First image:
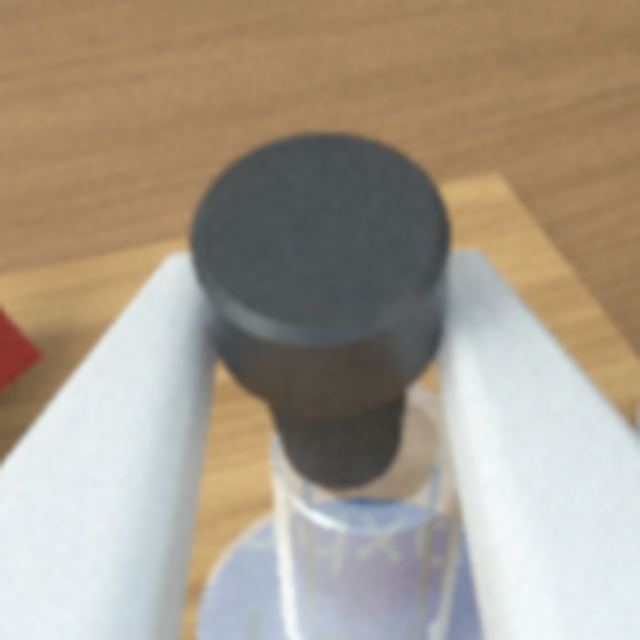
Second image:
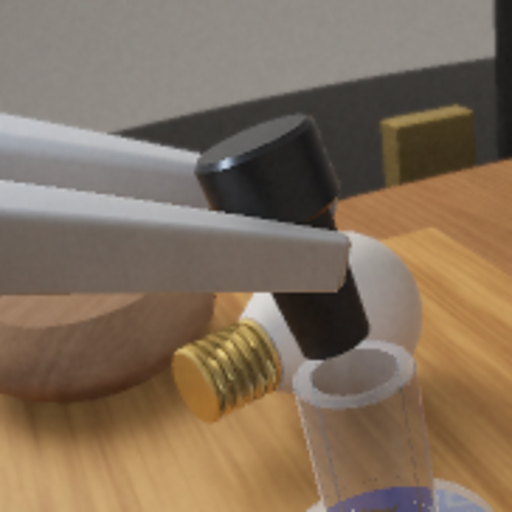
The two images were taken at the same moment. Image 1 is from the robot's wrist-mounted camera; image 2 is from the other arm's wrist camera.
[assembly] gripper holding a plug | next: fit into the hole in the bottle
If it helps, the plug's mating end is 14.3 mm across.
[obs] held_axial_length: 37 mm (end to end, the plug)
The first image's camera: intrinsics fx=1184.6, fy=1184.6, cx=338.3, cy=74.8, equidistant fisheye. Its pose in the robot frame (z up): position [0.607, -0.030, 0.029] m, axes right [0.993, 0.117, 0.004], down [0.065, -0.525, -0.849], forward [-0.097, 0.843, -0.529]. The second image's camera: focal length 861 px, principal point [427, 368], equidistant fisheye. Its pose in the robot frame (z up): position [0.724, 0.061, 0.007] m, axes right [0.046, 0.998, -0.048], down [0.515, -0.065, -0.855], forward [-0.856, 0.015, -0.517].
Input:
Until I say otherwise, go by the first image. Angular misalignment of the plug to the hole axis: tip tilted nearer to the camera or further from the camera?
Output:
Further

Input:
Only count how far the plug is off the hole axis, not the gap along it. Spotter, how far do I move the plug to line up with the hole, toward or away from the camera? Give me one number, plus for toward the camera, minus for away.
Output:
-2.0 mm
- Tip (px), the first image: [341, 435]
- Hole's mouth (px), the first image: [371, 447]
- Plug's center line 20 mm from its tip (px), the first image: [330, 337]
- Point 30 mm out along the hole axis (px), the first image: [376, 245]
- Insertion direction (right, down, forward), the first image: [0.00, 0.81, 0.59]
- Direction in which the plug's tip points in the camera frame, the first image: [0.05, 0.68, 0.73]
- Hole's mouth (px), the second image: [353, 371]
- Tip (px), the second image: [336, 339]
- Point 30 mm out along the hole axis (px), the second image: [322, 203]
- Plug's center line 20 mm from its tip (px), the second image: [291, 234]
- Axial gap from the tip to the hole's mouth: 4.8 mm
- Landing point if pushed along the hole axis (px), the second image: [341, 364]
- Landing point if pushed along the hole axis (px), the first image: [341, 462]

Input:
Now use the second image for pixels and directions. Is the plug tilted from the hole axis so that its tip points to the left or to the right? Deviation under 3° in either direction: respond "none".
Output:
Right

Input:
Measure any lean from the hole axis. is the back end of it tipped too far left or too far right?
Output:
left
